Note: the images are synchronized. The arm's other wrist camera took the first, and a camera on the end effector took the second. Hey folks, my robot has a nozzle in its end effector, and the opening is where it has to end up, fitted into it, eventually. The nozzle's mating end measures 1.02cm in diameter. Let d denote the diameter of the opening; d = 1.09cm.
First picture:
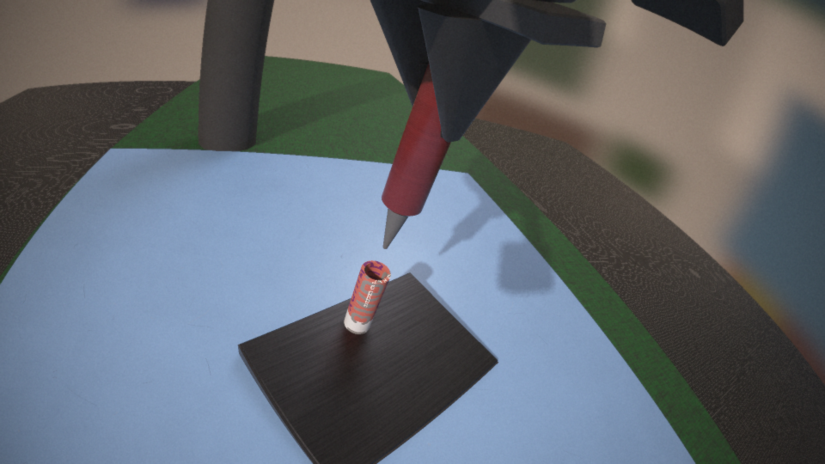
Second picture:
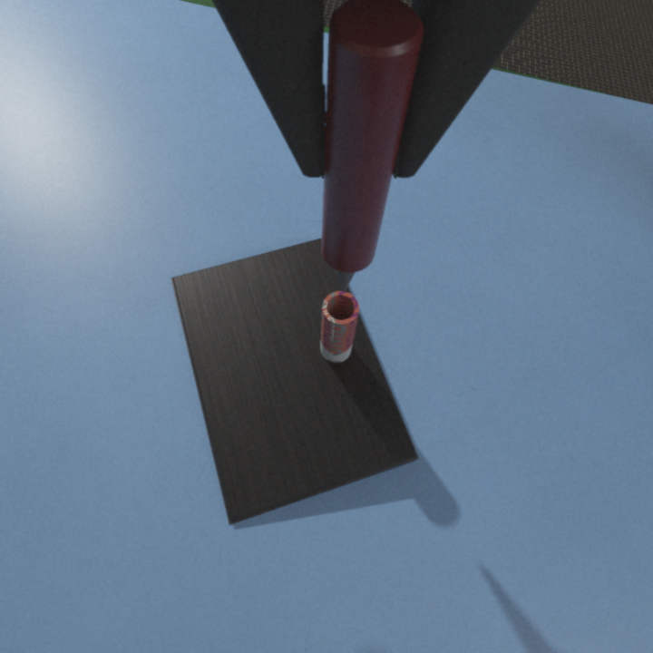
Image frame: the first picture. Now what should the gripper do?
It's lined up and straight, so push it straight in.
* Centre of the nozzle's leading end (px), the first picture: (385,247)
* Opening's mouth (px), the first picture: (376,271)
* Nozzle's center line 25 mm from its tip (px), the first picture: (402,200)
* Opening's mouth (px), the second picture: (340,307)
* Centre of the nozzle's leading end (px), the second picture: (343,288)
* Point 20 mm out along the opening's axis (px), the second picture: (344,280)
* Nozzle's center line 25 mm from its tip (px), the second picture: (348,247)
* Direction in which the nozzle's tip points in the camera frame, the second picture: [-0.03, 0.42, 0.91]
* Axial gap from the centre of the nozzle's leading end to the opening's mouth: 14.8 mm
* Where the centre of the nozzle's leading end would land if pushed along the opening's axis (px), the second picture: (341,307)
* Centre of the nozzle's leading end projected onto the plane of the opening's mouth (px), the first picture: (376,271)
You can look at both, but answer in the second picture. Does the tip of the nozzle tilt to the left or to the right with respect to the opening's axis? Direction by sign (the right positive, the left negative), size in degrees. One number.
0
